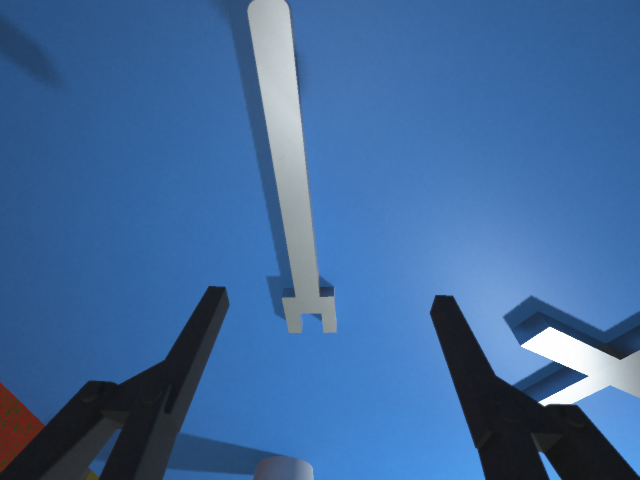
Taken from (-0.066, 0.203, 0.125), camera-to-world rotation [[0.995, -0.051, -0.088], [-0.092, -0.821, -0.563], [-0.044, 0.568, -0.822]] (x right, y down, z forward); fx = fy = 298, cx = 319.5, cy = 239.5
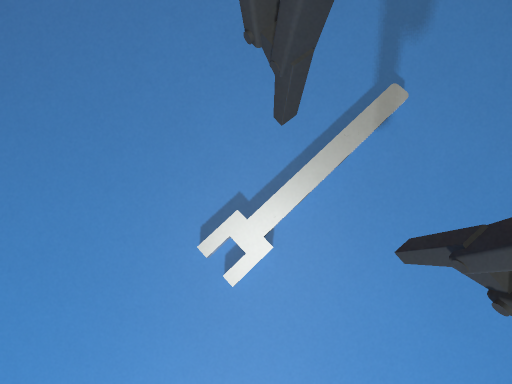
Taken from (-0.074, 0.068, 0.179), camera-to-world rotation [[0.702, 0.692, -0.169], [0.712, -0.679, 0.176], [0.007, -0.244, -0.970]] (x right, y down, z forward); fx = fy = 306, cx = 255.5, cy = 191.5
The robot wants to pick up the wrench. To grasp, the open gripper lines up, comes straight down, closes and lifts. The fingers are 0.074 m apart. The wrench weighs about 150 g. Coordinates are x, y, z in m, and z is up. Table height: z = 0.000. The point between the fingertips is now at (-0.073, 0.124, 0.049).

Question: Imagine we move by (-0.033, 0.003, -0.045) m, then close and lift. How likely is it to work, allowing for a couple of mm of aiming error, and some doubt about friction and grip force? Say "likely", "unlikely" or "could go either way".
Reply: likely

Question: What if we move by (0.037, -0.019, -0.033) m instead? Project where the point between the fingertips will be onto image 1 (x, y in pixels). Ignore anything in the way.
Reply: (410, 275)

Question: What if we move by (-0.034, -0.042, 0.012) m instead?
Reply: (254, 394)
